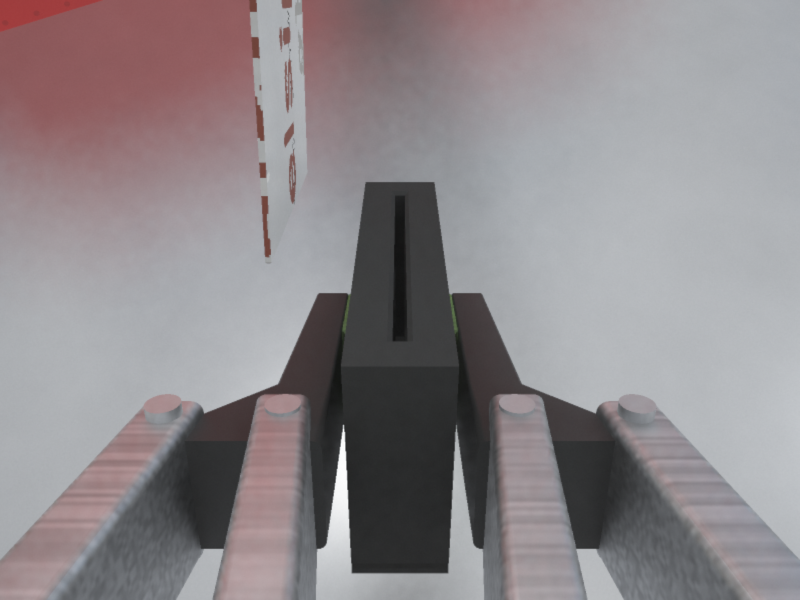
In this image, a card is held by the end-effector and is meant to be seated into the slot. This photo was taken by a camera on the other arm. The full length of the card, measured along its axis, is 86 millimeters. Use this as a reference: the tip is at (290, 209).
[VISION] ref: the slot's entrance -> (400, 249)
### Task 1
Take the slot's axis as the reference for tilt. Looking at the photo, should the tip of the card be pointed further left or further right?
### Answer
It should be pointed further right.
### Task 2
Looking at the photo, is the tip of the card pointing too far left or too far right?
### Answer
It's pointing too far left.
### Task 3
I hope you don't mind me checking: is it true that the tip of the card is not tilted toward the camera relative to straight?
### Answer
No
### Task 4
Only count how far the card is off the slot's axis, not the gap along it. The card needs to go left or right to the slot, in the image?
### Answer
Right
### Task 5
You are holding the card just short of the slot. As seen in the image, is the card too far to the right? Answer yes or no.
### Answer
No
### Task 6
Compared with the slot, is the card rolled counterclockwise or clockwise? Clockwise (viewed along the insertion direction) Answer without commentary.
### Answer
counterclockwise
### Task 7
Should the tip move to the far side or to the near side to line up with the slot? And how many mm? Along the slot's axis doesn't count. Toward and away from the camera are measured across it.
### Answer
near side, 13.7 mm
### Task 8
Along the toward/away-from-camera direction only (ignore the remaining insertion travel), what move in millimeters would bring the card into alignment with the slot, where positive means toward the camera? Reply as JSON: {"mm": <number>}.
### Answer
{"mm": 13.7}
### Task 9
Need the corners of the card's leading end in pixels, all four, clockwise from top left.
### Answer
(302, 175), (306, 175), (272, 260), (266, 260)
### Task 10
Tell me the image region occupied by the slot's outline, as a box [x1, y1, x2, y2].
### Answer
[392, 193, 407, 337]
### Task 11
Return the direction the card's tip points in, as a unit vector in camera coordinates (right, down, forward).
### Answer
[-0.03, 0.91, 0.41]
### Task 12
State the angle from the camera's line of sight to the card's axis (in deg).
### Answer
73 degrees
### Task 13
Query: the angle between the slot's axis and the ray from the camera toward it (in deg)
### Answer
65 degrees
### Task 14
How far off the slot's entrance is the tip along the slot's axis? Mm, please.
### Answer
2.4 mm
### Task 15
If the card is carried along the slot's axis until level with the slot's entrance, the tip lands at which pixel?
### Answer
(291, 222)
